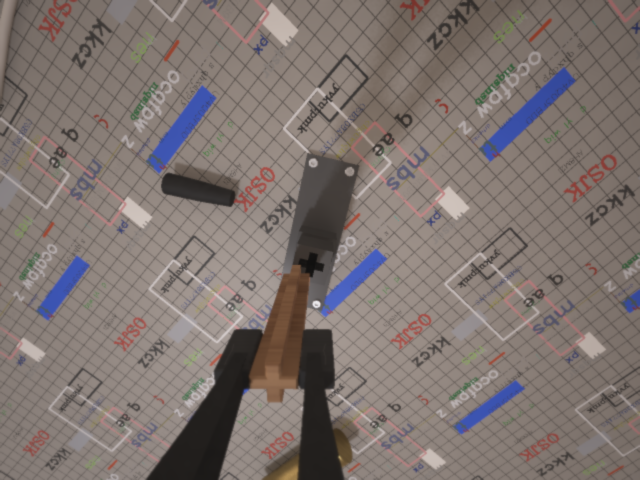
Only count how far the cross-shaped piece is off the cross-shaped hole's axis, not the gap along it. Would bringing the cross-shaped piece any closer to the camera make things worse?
No

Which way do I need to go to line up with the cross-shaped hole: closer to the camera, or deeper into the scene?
Closer to the camera.

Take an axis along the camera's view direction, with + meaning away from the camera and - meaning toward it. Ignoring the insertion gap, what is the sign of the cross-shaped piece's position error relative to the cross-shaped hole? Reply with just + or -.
+

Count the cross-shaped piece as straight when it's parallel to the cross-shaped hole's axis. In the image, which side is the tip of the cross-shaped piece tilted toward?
Left

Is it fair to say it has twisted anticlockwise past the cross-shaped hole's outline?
Yes

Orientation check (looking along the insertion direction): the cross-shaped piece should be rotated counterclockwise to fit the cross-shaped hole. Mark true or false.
False

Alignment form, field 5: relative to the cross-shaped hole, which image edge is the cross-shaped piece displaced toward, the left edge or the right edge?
Left edge

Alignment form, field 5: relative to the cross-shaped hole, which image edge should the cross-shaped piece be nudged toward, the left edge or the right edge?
Right edge

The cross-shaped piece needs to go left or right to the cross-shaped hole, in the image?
Right
